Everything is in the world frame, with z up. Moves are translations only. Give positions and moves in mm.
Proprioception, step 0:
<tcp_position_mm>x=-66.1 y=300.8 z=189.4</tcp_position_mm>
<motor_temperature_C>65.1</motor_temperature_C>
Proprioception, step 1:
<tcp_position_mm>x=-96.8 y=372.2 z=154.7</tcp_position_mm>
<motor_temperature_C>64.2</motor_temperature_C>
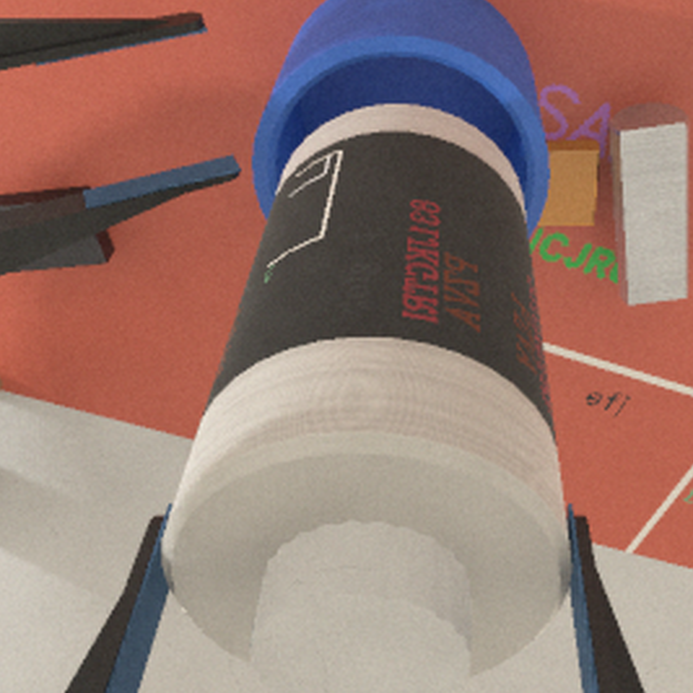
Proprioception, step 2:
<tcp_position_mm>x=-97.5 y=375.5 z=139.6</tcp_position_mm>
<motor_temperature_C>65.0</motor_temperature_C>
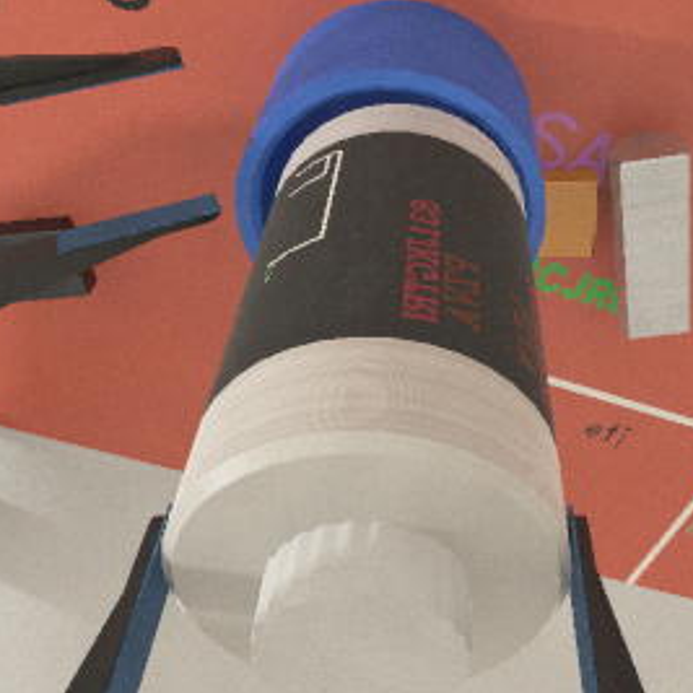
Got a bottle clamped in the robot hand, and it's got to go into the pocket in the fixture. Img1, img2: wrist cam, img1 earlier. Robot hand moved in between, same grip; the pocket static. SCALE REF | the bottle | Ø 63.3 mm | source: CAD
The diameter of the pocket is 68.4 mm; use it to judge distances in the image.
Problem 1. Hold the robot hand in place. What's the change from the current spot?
x=0.0 y=0.0 z=0.0
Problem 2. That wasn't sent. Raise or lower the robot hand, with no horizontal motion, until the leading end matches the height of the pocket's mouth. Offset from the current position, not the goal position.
x=0.0 y=0.0 z=-0.1
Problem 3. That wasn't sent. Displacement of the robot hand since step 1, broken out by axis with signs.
x=-0.7 y=3.3 z=-15.1
